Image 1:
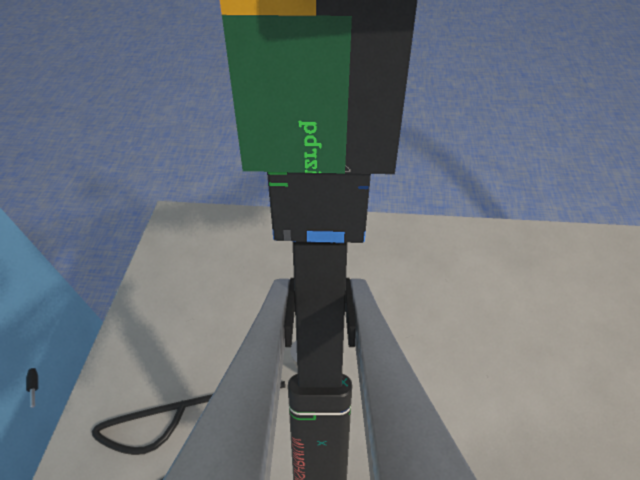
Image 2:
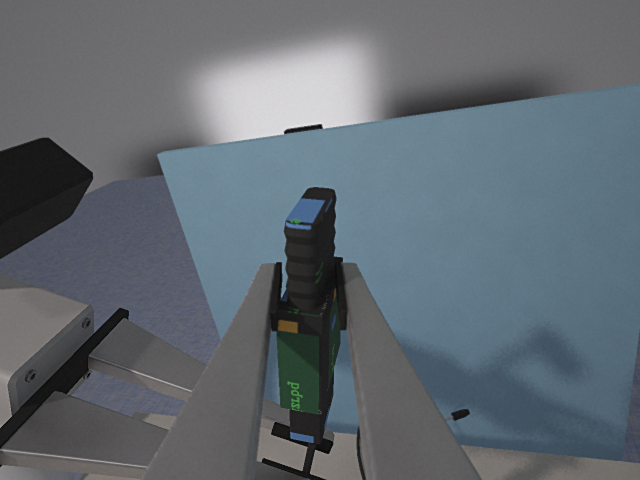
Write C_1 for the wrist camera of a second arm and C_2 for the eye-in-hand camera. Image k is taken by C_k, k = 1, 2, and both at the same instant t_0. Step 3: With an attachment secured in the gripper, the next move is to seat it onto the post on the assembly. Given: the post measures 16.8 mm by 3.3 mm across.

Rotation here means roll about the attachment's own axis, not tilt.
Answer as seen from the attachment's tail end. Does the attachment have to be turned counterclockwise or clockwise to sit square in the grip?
Counterclockwise
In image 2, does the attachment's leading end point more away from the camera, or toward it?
Away
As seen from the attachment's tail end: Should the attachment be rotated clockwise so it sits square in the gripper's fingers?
No
